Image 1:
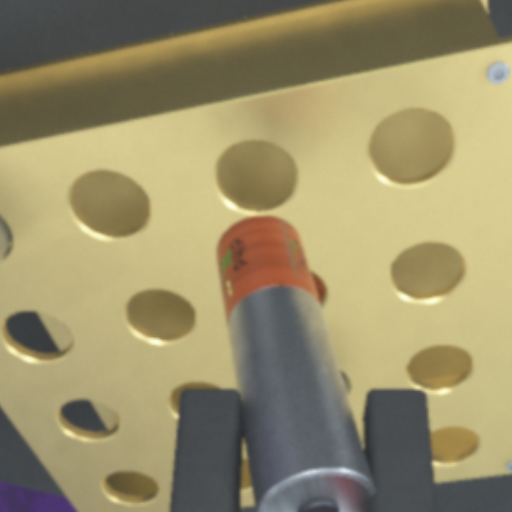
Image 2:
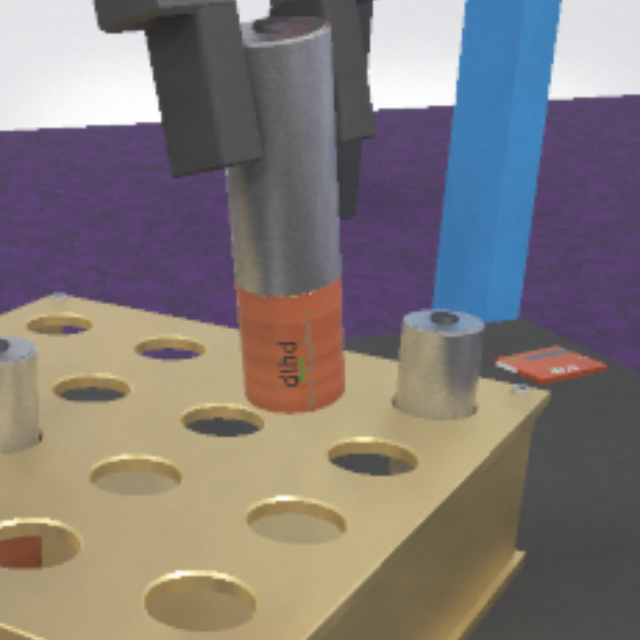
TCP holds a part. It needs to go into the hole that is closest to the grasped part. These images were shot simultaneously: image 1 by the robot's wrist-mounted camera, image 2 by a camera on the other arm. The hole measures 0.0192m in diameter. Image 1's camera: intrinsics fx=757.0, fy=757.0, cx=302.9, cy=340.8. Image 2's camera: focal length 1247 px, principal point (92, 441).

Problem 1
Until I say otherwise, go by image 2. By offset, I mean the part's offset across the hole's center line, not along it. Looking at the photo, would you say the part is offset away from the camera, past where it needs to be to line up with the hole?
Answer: No
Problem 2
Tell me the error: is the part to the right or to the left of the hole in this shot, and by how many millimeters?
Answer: To the left, 1.9 millimeters
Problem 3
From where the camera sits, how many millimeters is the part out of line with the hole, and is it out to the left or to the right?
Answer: 1.9 mm, to the left
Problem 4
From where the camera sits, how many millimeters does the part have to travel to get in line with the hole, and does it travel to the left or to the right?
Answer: 1.9 mm, to the right
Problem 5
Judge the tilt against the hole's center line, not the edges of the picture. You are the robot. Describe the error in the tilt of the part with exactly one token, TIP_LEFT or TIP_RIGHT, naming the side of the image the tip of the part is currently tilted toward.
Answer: TIP_RIGHT
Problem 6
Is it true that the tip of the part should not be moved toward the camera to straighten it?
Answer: No
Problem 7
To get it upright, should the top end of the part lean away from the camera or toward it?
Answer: away
